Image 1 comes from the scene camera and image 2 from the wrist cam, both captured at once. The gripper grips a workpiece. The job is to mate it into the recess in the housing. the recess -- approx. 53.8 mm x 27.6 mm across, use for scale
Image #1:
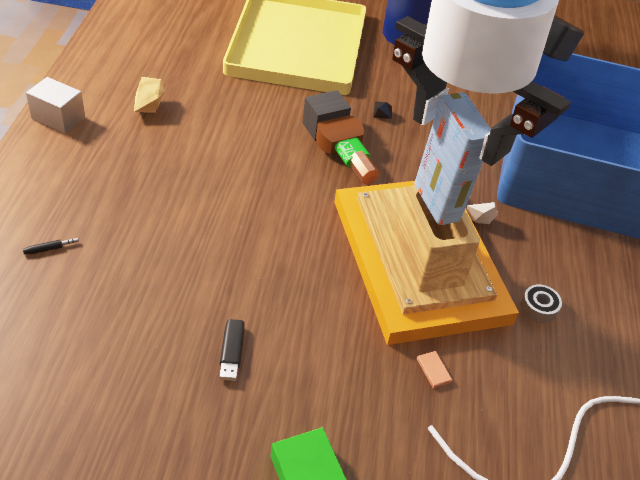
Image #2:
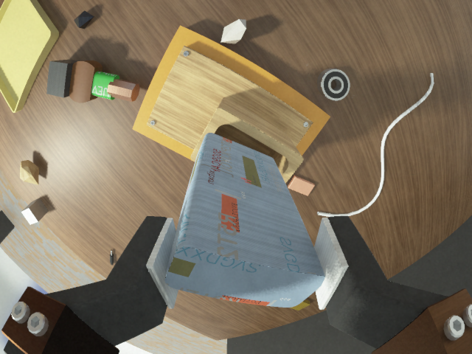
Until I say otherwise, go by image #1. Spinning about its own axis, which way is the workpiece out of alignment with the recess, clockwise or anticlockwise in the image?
It's out anticlockwise.
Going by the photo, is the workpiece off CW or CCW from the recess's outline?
It's off 6.3° CCW.
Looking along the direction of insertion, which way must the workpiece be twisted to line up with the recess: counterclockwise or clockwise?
clockwise
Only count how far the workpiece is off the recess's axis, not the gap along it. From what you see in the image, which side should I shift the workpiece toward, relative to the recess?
The right
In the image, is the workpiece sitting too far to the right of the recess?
No
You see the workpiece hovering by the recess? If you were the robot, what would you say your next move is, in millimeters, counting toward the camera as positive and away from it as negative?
+5.3 mm
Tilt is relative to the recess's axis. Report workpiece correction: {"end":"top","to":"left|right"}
{"end":"top","to":"left"}
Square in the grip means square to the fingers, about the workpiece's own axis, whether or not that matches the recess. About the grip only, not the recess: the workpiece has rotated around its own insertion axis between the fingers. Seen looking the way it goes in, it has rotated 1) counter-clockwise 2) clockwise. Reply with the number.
2
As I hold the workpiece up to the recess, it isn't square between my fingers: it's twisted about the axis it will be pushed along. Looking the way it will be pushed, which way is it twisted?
Clockwise
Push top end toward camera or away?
away
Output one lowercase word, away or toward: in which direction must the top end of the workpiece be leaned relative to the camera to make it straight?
away
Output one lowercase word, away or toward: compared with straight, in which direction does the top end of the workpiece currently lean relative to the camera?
toward
